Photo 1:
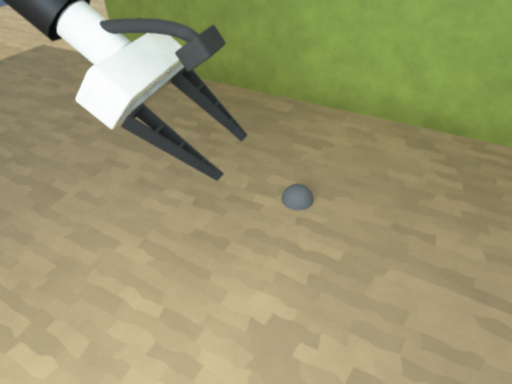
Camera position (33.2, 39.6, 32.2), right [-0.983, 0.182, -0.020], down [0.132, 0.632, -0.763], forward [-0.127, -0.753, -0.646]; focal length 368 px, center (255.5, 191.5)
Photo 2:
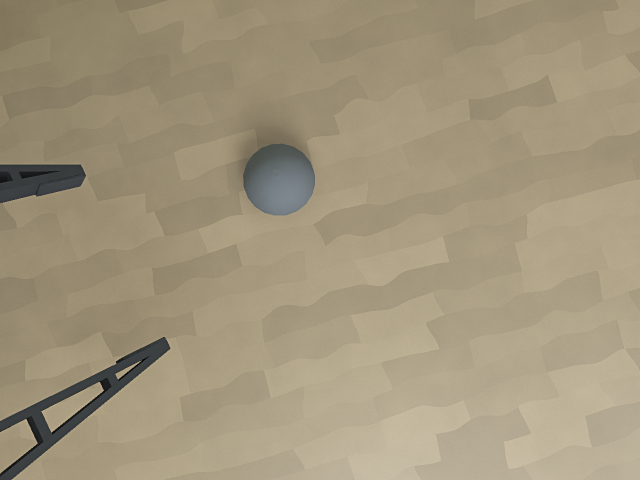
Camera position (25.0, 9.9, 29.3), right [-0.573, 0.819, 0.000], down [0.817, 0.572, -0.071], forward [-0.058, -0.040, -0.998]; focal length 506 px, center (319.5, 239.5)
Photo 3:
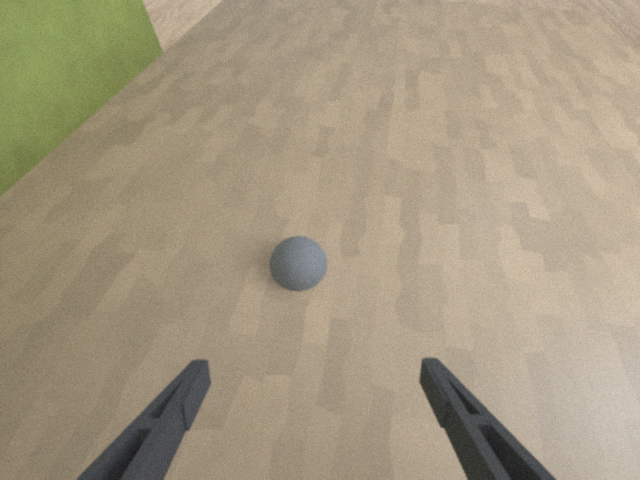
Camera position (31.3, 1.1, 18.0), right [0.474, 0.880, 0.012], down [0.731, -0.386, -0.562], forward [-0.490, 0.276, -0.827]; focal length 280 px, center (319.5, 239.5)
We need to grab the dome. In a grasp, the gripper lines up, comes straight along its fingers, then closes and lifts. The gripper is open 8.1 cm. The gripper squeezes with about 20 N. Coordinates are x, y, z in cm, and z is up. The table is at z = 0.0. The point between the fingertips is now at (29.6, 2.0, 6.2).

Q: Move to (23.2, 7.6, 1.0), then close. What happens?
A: A finger hits the dome on the way in.
